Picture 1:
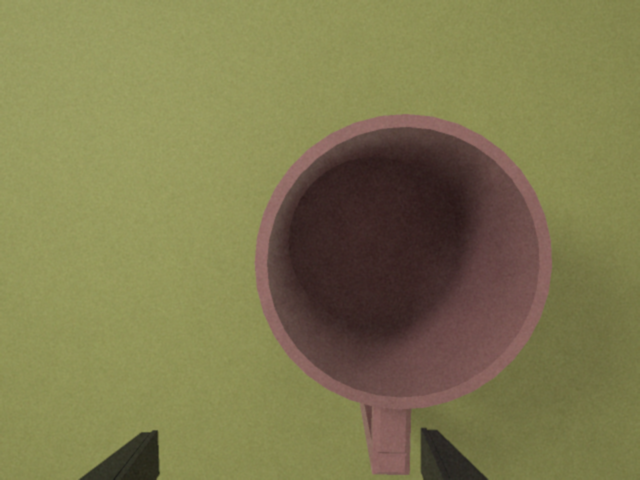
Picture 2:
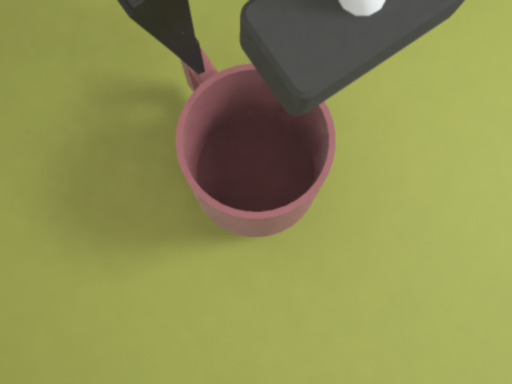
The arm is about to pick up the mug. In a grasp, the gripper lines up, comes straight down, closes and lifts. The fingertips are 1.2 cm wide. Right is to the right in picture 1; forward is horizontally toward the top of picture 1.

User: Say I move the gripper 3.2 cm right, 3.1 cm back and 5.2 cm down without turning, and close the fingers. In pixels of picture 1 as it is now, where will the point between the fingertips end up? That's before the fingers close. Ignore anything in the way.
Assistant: [385, 462]

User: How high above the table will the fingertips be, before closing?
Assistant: 5.0 cm

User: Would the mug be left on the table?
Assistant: Yes
